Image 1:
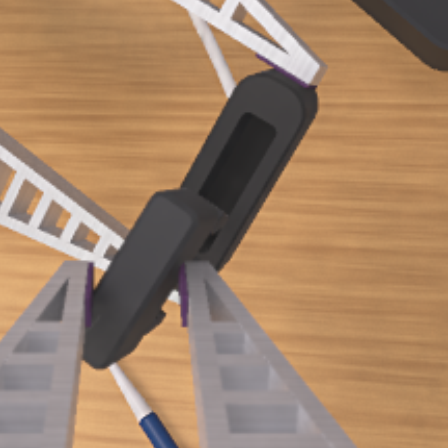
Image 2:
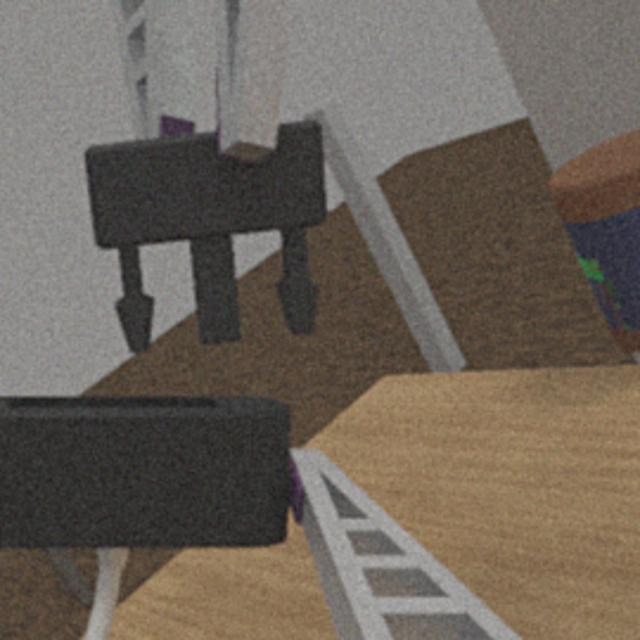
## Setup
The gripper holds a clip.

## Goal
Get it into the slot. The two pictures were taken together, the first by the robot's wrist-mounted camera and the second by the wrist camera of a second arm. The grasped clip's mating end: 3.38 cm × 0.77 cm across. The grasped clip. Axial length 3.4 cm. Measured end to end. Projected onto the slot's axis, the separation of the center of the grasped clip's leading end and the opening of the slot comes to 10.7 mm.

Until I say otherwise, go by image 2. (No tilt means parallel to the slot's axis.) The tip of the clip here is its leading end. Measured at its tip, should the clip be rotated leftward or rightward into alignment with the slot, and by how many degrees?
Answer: Leftward, 6.3°

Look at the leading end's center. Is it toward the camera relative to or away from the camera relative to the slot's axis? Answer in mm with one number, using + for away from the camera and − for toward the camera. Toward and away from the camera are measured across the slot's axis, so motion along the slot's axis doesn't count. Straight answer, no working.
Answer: 2

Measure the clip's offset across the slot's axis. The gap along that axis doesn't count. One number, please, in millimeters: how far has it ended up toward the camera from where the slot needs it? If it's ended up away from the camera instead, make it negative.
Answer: -2 mm

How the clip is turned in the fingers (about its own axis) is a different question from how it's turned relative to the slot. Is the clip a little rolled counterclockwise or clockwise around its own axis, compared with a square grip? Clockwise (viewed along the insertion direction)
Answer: Clockwise

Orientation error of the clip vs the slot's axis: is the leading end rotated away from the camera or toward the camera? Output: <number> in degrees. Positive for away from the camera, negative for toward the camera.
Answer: 5.6

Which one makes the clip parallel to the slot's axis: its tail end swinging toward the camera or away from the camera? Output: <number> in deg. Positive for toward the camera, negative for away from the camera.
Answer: -5.6
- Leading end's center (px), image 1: (180, 262)
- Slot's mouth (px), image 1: (224, 184)
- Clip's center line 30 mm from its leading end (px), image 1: (135, 280)
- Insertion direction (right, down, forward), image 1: [0.32, -0.22, 0.92]
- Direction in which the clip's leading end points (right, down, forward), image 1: [0.34, -0.07, 0.94]
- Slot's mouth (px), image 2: (112, 402)
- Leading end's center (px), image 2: (219, 338)
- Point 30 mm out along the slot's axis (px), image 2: (112, 222)
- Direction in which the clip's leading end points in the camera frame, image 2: [0.11, 0.96, 0.24]
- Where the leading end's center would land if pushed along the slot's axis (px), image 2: (218, 401)
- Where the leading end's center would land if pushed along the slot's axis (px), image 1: (193, 250)
